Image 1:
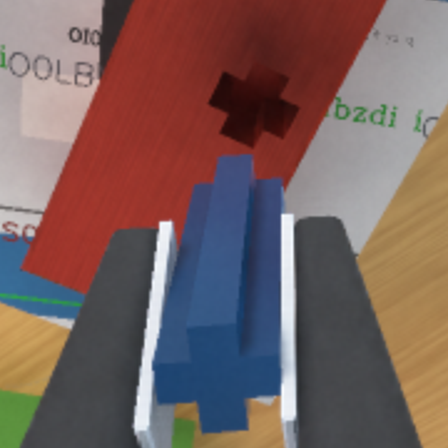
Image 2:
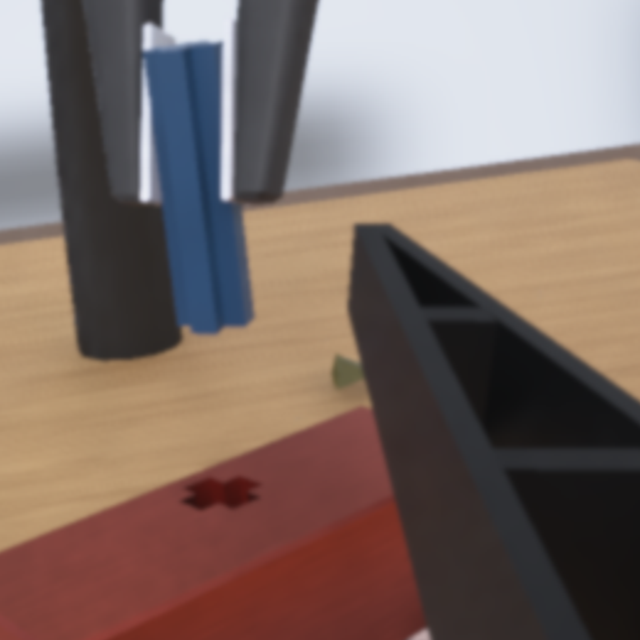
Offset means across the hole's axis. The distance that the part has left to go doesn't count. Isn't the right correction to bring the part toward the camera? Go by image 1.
Yes
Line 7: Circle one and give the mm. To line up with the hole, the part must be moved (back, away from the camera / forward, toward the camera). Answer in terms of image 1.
Forward, toward the camera, 3.3 mm
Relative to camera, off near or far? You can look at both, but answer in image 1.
Far
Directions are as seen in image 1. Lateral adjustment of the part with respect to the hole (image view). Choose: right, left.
Right
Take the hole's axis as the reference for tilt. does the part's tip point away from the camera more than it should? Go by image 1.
yes
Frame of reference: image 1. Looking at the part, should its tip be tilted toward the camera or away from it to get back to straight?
toward
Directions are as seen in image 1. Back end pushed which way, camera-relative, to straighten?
Away from the camera.
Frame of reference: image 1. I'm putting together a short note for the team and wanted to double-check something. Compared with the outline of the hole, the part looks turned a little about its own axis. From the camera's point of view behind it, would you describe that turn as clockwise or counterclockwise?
Counterclockwise
